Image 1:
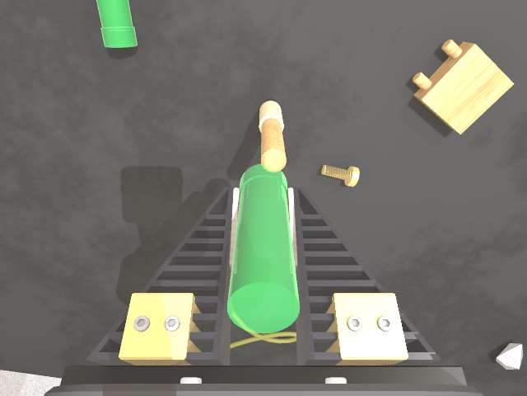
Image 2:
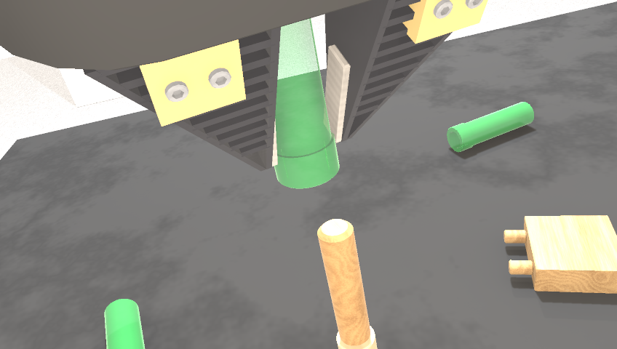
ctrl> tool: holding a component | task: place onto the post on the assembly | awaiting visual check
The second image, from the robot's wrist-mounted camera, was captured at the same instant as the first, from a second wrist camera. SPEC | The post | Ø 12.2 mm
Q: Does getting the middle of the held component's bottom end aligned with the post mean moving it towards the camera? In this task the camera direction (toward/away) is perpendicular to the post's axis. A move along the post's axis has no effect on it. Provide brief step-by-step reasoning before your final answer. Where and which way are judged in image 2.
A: Image 2: leading end at (308, 171), post at (334, 227)
Image 1: leading end at (263, 184), post at (273, 162)
Let g be the gap along the axis, d the offset away from image 2's camera, and s the offset to the right in image 2
s ≈ -4.7 mm
In image 2 it looks 18.2 mm out along the axis: 0.8 g + 0.61 d + 0.01 s = 18.2
In image 1 it looks 9.0 mm out along the axis: 0.4 g - 0.85 d + 0.35 s = 9.0
Solving: g = 23.8 mm, d = -1.3 mm
So: no
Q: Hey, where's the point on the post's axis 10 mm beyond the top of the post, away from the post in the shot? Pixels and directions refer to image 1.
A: (274, 171)
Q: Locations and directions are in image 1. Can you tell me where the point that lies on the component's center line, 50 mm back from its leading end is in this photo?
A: (263, 266)
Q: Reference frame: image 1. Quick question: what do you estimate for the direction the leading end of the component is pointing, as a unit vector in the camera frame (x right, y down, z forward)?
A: [0.00, -0.50, 0.87]
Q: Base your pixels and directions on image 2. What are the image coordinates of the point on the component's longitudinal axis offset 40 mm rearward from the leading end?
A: (280, 43)
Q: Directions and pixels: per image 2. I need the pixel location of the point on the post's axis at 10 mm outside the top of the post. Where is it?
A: (329, 202)
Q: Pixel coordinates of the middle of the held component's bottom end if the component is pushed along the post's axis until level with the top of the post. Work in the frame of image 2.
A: (321, 232)
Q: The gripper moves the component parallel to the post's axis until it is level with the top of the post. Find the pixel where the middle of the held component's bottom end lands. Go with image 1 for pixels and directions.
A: (263, 161)
